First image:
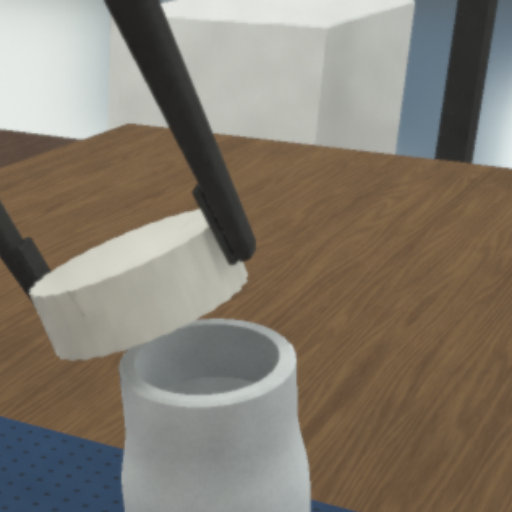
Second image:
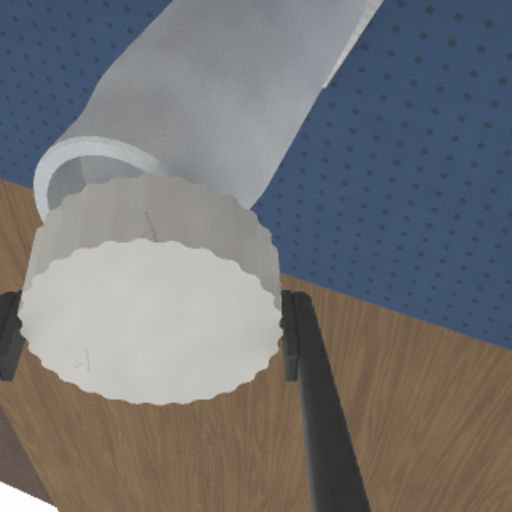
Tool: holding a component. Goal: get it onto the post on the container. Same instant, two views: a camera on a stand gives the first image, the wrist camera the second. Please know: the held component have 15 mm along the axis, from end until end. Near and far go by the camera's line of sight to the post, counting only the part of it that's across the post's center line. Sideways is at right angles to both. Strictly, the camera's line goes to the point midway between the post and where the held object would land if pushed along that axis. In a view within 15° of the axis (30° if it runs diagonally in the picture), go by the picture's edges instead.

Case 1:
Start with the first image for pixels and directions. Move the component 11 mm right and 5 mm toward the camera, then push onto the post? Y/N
No. Tilt the component's back end 17° right and 12° toward the camera, pivoting on its leading end. Then make that move, and guide it straight on.
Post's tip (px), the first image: (206, 357)
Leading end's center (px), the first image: (150, 313)
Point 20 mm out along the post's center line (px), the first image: (200, 275)
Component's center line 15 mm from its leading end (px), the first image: (124, 251)
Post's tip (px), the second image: (119, 224)
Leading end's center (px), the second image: (156, 269)
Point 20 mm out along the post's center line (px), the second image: (70, 290)
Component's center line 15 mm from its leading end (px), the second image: (151, 332)
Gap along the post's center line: 10 mm
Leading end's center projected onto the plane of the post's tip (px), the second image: (176, 238)
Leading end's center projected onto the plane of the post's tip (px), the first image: (154, 351)
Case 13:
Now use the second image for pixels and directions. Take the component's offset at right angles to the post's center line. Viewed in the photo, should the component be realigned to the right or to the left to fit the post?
Left
